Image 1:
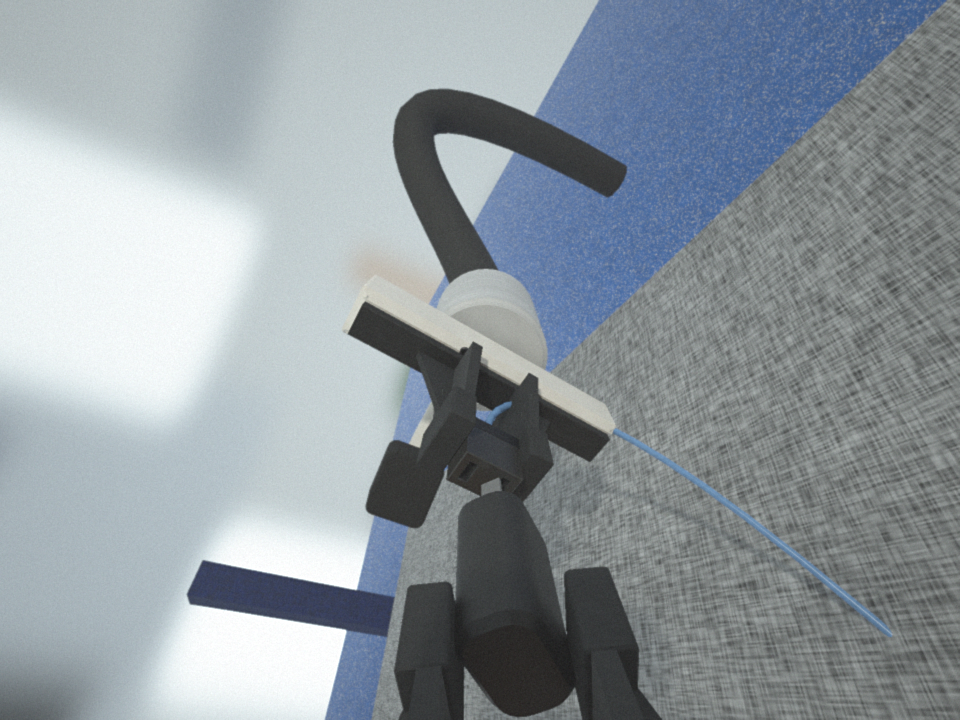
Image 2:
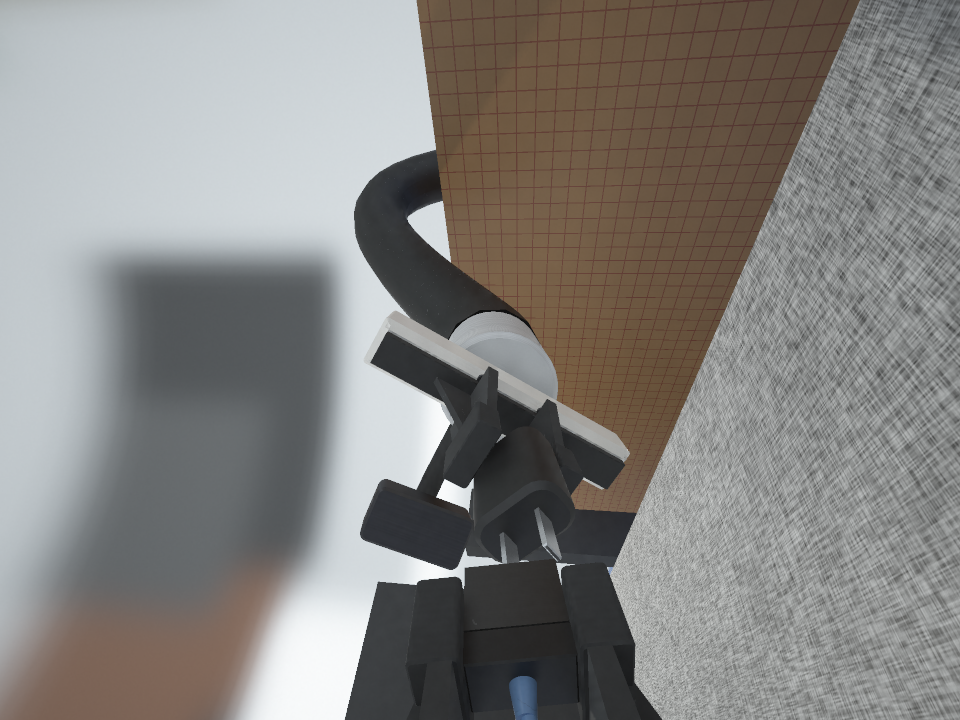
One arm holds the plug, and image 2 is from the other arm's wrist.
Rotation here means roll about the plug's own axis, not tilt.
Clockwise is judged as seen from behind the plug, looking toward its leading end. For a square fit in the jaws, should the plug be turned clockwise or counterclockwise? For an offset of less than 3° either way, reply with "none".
clockwise
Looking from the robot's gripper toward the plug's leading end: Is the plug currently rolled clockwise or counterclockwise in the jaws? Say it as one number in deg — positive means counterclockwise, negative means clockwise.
+20
